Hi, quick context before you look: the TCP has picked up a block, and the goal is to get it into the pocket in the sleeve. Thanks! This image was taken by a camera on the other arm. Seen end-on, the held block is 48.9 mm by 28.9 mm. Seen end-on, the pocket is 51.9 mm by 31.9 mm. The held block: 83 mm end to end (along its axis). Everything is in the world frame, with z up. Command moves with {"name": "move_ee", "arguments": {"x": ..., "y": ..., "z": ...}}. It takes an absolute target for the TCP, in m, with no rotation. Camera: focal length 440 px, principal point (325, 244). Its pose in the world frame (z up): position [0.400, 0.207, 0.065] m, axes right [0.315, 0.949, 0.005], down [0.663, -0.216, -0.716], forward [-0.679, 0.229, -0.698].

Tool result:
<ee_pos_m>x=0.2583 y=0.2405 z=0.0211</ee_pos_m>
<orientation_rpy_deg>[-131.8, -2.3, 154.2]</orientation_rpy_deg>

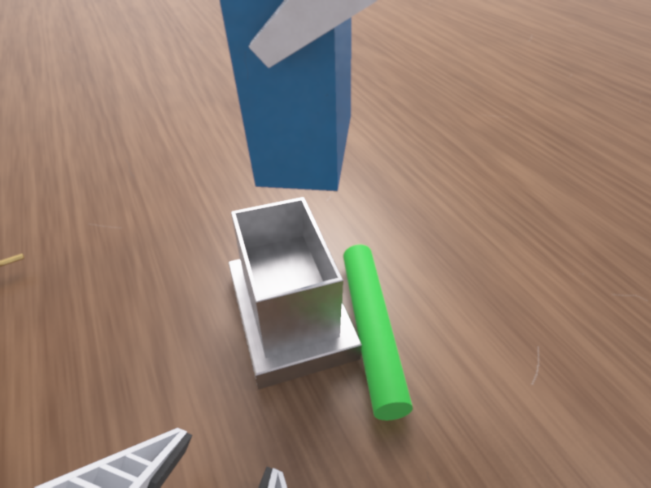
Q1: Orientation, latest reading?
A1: [-131.8, -2.3, 154.2]
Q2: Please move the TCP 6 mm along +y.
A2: {"name": "move_ee", "arguments": {"x": 0.2583, "y": 0.2465, "z": 0.0211}}
